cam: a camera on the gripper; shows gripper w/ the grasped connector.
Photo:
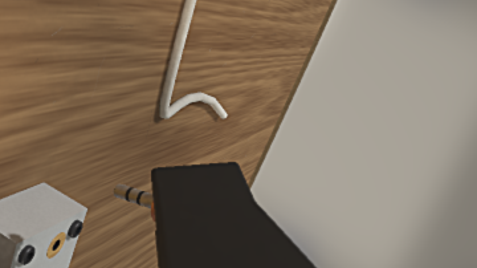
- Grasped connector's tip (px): (116, 190)
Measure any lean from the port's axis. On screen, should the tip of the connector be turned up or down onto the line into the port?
up
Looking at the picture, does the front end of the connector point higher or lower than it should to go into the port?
lower
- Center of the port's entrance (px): (56, 245)
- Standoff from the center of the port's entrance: 20.1 mm
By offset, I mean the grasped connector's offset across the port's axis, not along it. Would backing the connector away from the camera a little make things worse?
No
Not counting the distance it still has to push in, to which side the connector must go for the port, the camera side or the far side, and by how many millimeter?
To the far side, 32.6 mm.
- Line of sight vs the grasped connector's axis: 54°
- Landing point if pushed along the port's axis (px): (54, 154)
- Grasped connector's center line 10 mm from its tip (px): (148, 200)
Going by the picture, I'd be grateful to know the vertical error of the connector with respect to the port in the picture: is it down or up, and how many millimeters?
Up, 21.8 mm
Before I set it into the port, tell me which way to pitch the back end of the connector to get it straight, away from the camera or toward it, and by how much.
Away from the camera by 17°
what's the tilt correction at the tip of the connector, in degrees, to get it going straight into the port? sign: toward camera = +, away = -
+17°
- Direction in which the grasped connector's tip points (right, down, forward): [-0.81, -0.30, 0.50]
